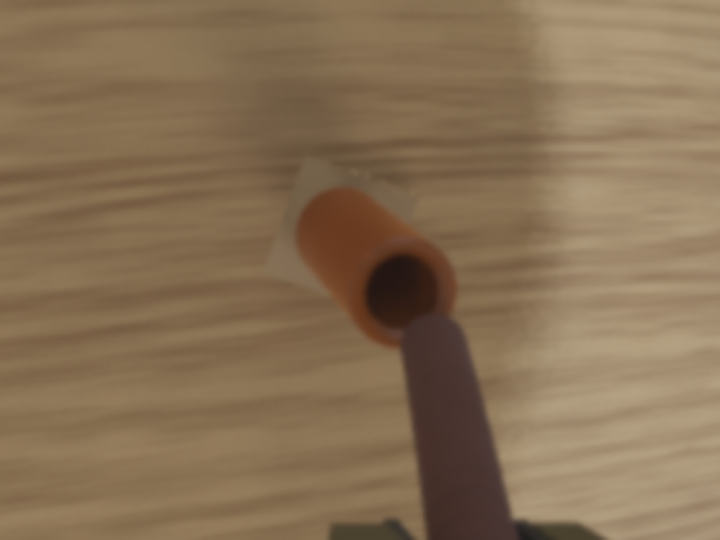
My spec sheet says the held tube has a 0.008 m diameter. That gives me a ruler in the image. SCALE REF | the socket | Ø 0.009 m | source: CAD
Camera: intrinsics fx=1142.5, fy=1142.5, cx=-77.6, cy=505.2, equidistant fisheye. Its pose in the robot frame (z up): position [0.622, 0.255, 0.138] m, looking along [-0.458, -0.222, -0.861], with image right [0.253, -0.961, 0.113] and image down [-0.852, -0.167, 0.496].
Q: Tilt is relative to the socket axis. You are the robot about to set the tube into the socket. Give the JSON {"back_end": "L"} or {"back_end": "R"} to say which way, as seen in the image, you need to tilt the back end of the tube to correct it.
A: {"back_end": "R"}
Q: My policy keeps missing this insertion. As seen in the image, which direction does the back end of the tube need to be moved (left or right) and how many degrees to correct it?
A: Right, 12 degrees
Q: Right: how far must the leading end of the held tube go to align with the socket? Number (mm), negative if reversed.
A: -4
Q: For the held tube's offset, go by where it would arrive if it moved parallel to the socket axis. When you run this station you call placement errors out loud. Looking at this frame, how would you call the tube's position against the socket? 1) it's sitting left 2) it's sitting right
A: 2
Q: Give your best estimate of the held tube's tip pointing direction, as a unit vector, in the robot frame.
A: [0.16, -0.38, -0.91]
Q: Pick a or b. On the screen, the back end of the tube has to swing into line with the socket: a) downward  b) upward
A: b
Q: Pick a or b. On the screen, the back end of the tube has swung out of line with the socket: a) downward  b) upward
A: a
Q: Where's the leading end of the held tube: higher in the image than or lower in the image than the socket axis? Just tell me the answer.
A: Lower
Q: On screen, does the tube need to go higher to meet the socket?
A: Yes
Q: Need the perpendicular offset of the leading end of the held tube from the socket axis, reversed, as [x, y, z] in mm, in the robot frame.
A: [4.2, 5.3, -1.1]
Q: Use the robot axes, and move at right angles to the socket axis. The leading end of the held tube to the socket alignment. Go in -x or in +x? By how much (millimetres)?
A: +x, 4 mm
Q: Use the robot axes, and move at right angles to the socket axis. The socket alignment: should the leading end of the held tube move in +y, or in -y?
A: +y
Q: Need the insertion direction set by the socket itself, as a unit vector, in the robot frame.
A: [0.00, -0.21, -0.98]
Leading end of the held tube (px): (433, 346)
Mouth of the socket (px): (404, 294)
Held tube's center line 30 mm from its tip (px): (461, 480)
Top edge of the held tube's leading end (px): (439, 314)
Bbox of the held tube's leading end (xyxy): [400, 313, 467, 377]
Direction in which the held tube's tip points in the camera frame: [0.30, -0.53, 0.80]
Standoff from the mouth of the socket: 1 mm
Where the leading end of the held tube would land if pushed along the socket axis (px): (430, 342)
